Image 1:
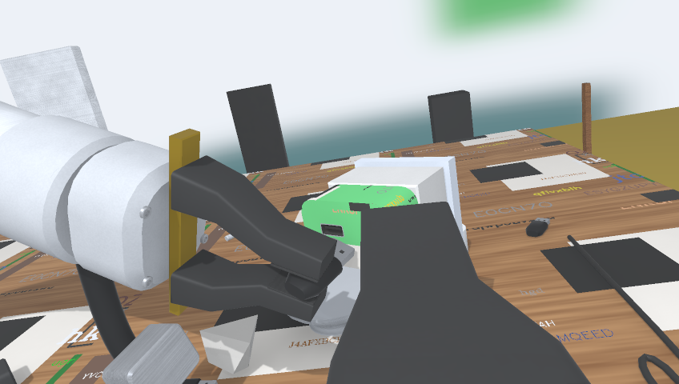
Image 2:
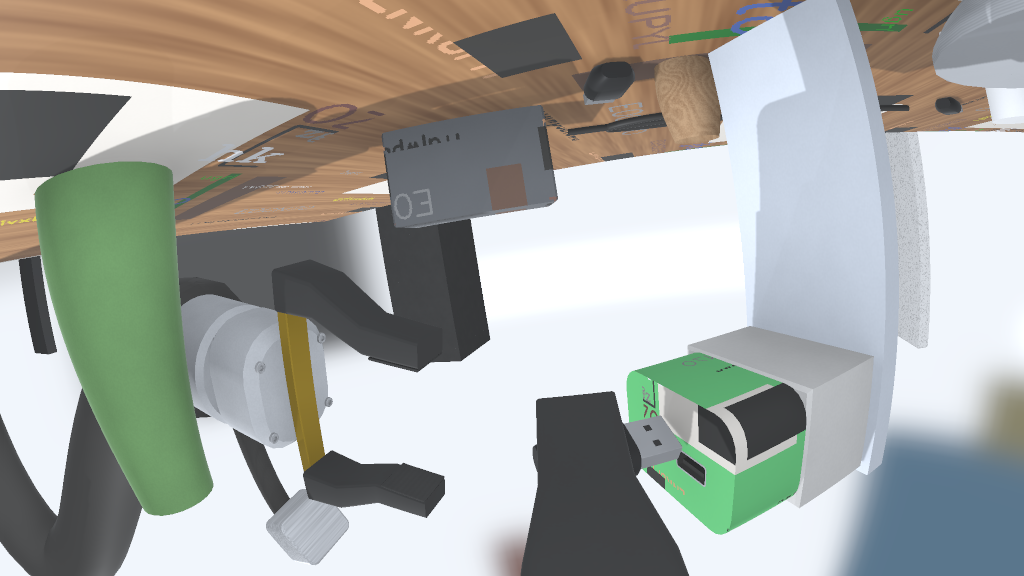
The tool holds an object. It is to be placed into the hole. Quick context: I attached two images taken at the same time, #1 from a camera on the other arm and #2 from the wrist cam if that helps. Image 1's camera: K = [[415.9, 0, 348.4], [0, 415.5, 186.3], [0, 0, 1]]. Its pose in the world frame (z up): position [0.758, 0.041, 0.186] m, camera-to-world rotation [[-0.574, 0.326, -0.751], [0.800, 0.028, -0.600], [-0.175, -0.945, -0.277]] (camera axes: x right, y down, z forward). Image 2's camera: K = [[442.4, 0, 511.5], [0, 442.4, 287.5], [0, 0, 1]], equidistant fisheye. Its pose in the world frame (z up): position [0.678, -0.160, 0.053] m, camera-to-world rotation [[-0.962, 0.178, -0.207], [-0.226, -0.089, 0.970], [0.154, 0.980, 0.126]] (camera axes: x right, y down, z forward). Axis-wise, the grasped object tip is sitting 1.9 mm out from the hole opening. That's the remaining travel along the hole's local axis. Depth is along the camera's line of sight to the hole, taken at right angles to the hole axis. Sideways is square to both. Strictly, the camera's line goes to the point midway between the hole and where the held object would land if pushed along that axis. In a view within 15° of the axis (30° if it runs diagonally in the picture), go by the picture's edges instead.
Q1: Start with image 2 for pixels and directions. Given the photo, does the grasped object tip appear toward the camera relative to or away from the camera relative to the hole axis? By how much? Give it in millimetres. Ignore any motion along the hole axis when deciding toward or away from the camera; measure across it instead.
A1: Away, 1.7 mm
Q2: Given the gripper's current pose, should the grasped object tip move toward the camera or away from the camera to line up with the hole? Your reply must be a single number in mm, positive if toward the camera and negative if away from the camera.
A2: 1.7
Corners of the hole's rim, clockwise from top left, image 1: (320, 224), (341, 226), (343, 236), (322, 233)
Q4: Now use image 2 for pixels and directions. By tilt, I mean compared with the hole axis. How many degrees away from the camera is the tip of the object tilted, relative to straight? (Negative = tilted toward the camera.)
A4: 3°
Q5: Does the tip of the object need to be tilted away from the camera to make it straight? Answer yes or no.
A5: no
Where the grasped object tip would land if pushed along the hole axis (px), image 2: (675, 434)
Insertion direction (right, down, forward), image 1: [0.57, -0.33, 0.75]
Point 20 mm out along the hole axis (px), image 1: (303, 249)
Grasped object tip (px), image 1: (343, 246)
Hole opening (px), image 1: (332, 230)
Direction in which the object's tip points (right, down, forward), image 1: [0.55, -0.41, 0.73]
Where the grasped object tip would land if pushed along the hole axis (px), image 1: (346, 244)
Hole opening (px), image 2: (690, 466)
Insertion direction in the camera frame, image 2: [0.96, -0.18, 0.21]
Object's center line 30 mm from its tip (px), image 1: (301, 284)
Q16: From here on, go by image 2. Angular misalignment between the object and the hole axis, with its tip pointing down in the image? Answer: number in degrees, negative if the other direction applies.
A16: 4
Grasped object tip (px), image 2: (669, 436)
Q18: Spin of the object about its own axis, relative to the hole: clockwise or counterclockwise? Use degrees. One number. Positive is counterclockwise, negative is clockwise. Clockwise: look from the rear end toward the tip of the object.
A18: -22
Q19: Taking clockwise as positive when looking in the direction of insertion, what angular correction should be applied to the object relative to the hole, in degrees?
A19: -22°
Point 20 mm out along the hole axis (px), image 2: (618, 493)
